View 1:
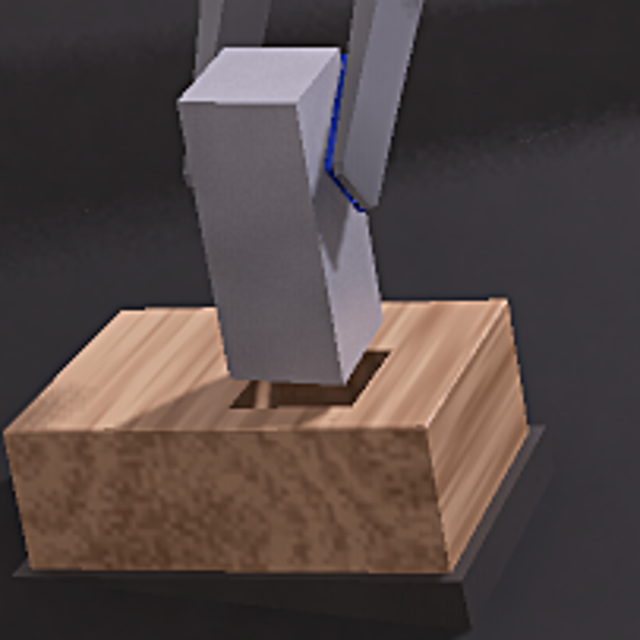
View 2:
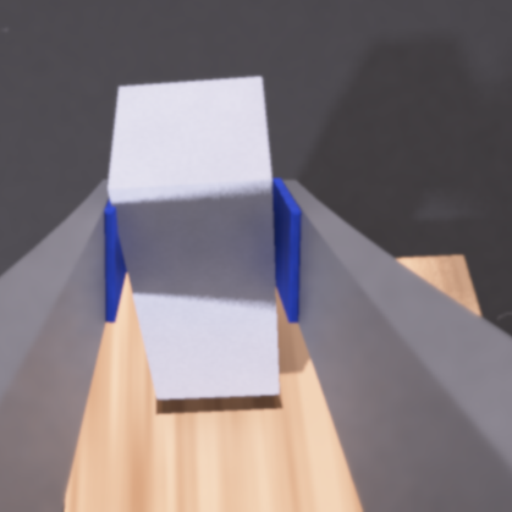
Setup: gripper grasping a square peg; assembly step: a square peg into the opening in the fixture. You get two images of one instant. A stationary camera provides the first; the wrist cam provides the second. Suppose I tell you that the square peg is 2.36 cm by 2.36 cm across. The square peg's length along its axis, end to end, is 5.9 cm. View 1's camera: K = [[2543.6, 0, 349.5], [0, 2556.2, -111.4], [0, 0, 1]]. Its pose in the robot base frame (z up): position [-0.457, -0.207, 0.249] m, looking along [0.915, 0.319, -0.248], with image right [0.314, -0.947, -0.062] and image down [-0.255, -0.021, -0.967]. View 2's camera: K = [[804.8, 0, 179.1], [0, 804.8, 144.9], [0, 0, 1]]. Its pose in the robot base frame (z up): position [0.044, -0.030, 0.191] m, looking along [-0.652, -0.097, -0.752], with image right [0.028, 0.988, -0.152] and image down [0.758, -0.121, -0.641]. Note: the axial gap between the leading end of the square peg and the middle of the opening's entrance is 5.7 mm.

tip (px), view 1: x=307, y=349
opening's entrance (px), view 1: x=311, y=378
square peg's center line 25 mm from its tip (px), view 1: x=287, y=234
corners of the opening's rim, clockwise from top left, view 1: x=273, y=352, x=392, y=350, x=352, y=406, x=228, y=408
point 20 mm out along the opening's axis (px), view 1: x=294, y=282
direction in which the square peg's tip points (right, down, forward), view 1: [0.15, 0.93, 0.34]
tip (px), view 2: x=216, y=344
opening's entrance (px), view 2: x=215, y=352
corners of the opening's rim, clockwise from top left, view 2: x=154, y=302, x=270, y=296, x=283, y=408, x=155, y=414
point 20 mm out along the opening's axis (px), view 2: x=214, y=305
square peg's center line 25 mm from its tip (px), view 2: x=206, y=266
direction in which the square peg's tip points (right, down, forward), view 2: [0.10, 0.73, 0.68]
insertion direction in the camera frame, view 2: [0.05, 0.65, 0.76]
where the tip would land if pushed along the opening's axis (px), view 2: x=216, y=356
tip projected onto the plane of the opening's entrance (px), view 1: x=312, y=376
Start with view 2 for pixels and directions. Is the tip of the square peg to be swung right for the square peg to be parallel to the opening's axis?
no
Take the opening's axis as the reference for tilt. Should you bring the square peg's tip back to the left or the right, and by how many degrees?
The left, 3°
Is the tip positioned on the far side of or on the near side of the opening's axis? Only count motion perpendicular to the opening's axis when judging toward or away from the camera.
near side
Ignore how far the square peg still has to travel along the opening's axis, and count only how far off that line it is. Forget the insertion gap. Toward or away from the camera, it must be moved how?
Away from the camera
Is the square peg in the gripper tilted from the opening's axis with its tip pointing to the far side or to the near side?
near side
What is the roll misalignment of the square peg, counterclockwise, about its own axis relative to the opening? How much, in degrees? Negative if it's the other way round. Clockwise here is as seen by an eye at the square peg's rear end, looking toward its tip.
-2
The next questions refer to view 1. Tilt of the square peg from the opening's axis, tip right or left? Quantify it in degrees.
0°
